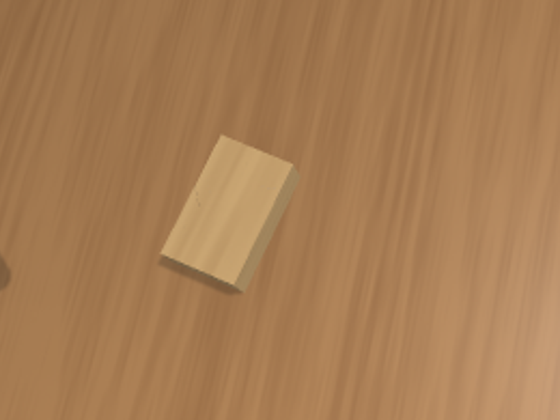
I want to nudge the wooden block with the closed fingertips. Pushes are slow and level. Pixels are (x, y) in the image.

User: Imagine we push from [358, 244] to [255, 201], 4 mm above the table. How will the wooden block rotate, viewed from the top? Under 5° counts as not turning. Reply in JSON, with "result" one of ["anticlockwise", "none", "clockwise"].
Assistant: {"result": "anticlockwise"}
